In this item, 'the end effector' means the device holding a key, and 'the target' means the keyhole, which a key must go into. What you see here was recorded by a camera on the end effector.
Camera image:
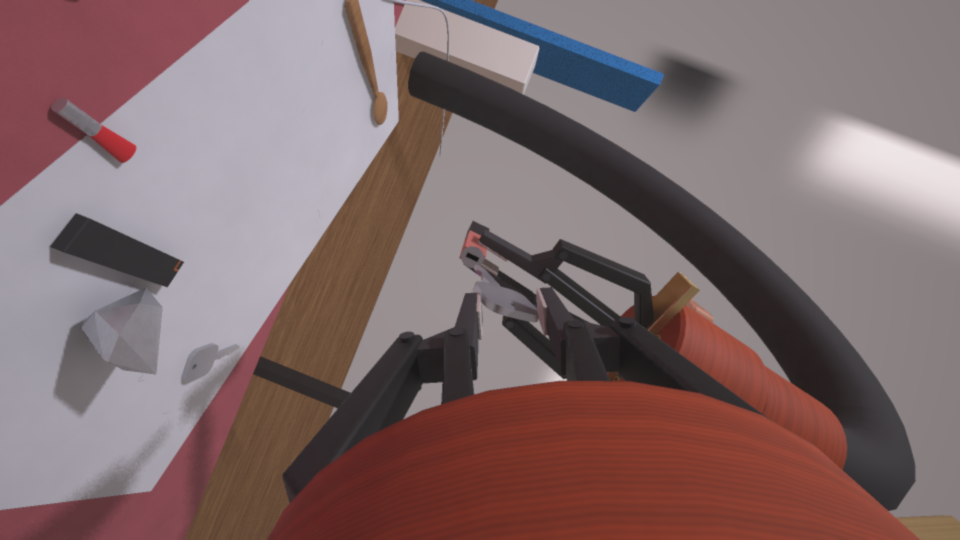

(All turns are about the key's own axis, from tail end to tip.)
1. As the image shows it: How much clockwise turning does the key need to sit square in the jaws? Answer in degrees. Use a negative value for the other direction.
-28
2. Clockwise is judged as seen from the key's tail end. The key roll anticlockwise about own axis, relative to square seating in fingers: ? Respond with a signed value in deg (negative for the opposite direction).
-28
